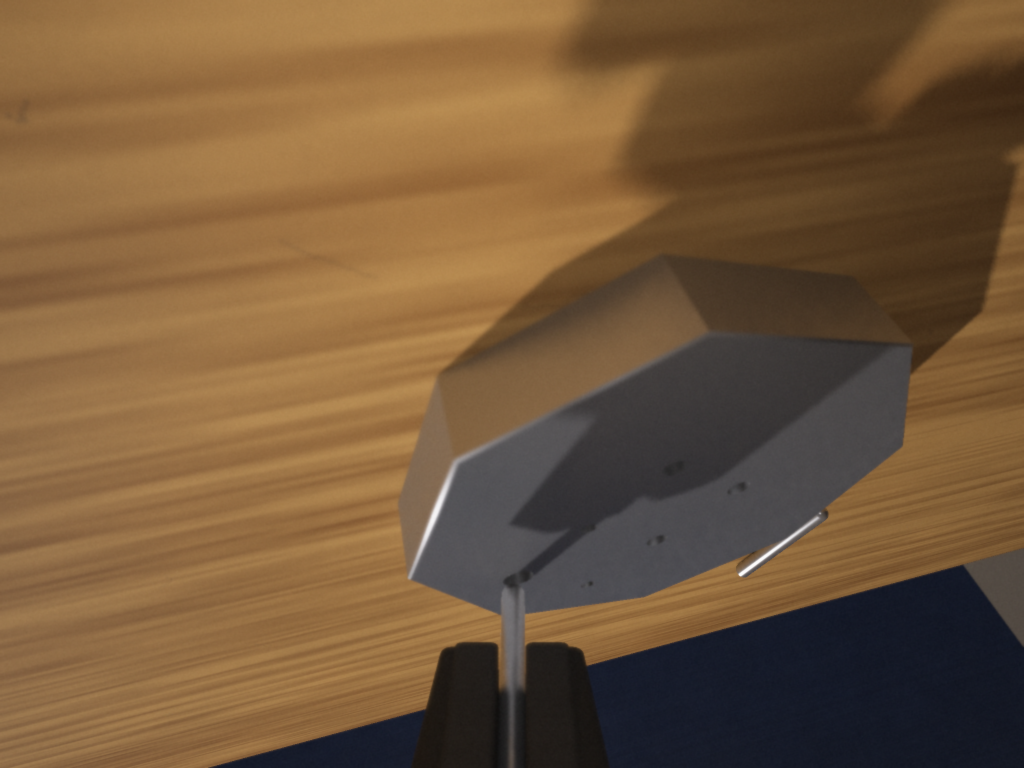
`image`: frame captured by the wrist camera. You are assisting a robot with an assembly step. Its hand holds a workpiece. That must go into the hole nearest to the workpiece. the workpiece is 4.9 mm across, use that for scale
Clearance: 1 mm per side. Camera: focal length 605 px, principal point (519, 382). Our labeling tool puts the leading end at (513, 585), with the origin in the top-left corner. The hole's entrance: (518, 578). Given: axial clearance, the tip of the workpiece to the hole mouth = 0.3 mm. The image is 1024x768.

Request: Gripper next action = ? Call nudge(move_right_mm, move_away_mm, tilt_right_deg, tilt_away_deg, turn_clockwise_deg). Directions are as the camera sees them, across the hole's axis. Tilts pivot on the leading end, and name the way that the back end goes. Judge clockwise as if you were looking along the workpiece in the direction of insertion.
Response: nudge(1.4, -2.6, 12, 16, 0)
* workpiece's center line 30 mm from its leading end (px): (511, 731)
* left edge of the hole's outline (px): (503, 582)
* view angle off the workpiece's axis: 55°
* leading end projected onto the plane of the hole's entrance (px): (512, 584)
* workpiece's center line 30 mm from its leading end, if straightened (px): (550, 738)
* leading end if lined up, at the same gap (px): (518, 579)
